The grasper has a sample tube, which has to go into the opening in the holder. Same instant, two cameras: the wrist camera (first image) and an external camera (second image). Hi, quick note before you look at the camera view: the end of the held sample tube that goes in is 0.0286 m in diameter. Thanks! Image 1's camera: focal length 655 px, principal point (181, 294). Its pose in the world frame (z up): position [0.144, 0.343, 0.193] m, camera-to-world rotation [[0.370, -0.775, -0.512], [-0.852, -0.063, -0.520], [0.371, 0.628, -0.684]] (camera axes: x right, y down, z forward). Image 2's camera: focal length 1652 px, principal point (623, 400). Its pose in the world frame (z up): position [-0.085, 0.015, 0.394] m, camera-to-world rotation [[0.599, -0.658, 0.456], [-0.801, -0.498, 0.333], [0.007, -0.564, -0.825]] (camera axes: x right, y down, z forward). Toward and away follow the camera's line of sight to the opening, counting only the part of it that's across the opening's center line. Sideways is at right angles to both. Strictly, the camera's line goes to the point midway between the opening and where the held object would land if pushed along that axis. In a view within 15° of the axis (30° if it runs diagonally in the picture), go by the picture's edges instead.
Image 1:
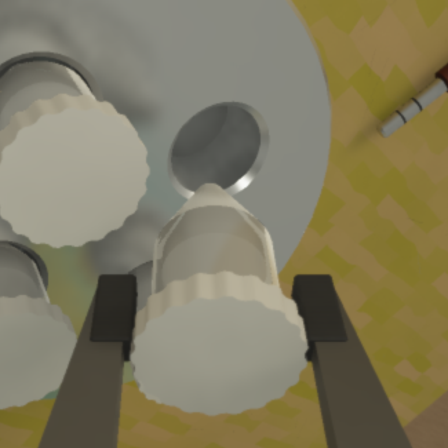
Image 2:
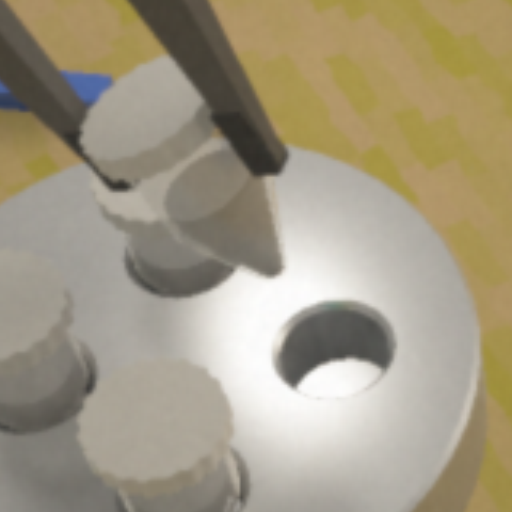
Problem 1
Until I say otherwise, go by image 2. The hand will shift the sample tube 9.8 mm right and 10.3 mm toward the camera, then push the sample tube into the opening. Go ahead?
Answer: No. Tilt the sample tube's back end 19 degrees right and 11 degrees toward the camera, pivoting on its tip. Then make that move, and slide it straight in.
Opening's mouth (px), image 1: (219, 154)
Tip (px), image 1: (209, 194)
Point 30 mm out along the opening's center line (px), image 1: (264, 207)
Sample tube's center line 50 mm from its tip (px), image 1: (217, 326)
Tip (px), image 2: (275, 272)
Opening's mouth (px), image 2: (333, 348)
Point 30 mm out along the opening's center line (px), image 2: (317, 278)
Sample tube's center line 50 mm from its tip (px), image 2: (169, 135)
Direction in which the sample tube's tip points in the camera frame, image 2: [0.35, 0.60, 0.72]
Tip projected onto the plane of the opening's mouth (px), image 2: (290, 327)
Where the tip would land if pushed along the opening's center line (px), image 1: (177, 151)
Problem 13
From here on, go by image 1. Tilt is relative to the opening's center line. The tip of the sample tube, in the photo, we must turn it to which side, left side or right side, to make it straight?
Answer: left
